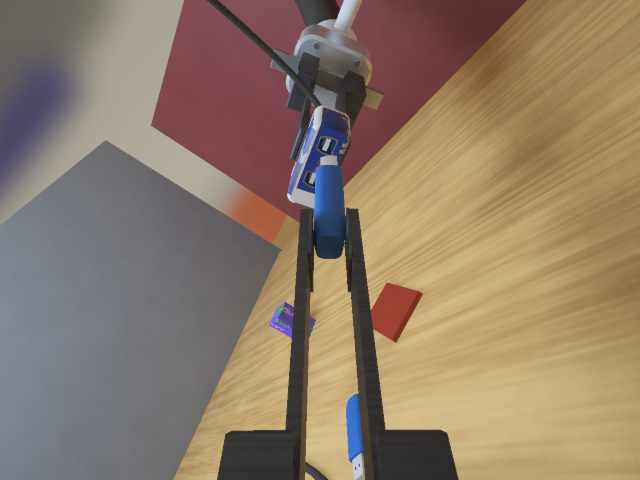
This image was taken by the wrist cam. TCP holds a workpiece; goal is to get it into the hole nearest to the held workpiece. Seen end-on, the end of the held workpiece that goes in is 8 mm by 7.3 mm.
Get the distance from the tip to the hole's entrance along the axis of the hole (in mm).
13 mm
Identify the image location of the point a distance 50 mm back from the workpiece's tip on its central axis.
[329, 241]
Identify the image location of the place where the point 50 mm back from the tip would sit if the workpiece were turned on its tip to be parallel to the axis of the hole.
[325, 231]
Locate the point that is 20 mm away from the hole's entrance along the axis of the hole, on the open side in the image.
[325, 166]
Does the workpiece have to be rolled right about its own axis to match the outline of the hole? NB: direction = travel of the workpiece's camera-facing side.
Yes
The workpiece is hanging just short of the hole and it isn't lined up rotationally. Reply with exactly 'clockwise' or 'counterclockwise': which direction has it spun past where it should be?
counterclockwise
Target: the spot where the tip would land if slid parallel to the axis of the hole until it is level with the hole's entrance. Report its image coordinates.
[329, 149]
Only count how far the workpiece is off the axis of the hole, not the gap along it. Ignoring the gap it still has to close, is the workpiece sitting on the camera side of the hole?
No
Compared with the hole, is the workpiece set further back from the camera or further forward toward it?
Further back
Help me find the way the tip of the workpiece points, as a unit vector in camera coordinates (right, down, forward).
[0.01, -0.72, 0.69]
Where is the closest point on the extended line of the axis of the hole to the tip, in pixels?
[325, 158]
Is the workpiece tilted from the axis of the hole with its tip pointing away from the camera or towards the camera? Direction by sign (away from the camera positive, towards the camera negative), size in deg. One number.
-5
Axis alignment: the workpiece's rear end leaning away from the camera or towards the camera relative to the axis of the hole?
Away
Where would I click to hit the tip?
[328, 162]
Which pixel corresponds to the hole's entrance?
[326, 145]
